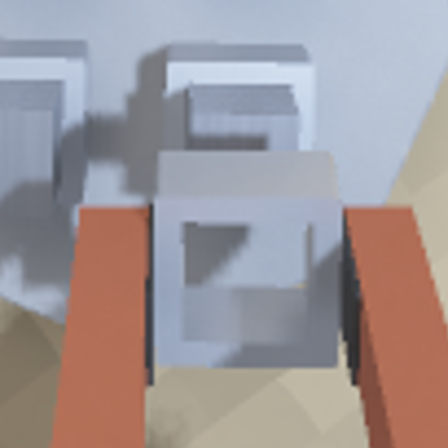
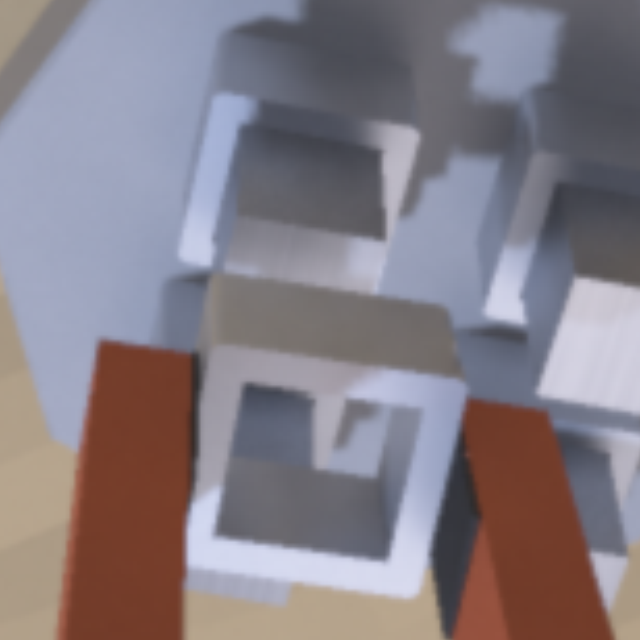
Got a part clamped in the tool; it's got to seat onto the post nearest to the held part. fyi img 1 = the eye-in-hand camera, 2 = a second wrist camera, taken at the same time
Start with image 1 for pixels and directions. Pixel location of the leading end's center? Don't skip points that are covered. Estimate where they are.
(244,230)
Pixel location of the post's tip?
(244,168)
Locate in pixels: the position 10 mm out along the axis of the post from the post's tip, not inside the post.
(247,189)
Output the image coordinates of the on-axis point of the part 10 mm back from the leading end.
(246,268)
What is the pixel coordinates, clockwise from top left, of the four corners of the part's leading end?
(157,148), (334,150), (330,310), (158,308)
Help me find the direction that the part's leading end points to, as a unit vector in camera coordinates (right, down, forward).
[0.03, -0.25, 0.97]
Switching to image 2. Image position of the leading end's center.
(309,392)
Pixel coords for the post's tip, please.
(296,289)
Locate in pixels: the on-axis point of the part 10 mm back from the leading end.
(314,450)
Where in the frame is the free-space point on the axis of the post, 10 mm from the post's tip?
(296,350)
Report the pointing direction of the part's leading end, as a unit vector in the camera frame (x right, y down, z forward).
[0.00, -0.31, 0.95]
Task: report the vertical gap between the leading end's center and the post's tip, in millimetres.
19 mm
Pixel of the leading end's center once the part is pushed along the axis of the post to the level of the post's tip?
(308,271)
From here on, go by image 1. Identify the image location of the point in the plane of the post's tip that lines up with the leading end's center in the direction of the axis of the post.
(238,185)
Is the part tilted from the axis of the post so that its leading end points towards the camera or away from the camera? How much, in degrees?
Towards, 8 degrees
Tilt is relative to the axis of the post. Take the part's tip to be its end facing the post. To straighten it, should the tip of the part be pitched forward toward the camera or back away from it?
The tip should be pitched back away from the camera.
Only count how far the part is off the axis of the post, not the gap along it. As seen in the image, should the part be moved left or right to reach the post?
Right
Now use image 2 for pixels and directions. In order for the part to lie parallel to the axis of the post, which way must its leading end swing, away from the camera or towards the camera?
Towards
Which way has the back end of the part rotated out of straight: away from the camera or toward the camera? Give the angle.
Toward the camera, 8°
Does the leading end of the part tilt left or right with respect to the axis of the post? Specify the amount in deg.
Left, 3 degrees
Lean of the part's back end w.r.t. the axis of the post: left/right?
Right
